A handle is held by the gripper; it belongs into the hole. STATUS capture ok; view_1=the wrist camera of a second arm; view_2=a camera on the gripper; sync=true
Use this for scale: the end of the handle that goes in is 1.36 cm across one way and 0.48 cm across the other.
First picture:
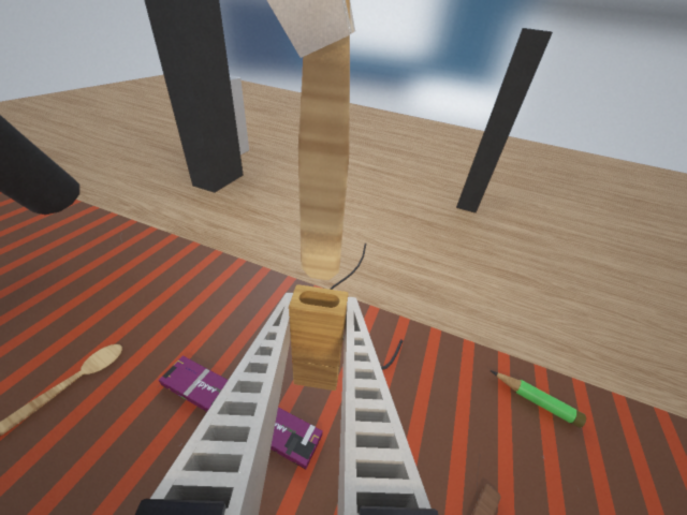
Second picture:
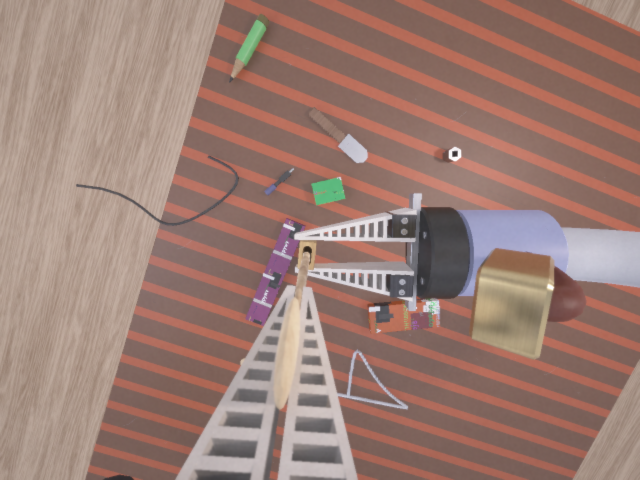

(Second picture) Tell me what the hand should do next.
It's lined up and straight, so slide it straight in.
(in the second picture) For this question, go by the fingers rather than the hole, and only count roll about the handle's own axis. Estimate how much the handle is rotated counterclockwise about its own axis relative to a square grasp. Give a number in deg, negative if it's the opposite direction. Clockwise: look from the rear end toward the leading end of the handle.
0
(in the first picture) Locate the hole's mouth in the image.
(319, 299)
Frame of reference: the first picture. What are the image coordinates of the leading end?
(320, 276)
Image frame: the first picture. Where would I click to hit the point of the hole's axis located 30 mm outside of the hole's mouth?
(321, 236)
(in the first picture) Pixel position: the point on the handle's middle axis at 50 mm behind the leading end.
(324, 134)
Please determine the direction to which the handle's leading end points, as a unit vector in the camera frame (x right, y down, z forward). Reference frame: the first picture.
[-0.09, 0.77, 0.64]
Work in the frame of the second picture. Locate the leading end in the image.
(306, 260)
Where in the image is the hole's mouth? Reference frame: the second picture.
(306, 256)
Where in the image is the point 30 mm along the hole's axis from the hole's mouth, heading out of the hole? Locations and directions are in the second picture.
(304, 266)
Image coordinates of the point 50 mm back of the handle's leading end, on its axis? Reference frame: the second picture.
(301, 282)
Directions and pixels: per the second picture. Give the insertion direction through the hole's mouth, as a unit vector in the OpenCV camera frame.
[-0.03, -0.16, 0.99]
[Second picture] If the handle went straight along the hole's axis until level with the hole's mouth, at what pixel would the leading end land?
(306, 256)
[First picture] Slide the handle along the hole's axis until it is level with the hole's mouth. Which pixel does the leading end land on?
(319, 299)
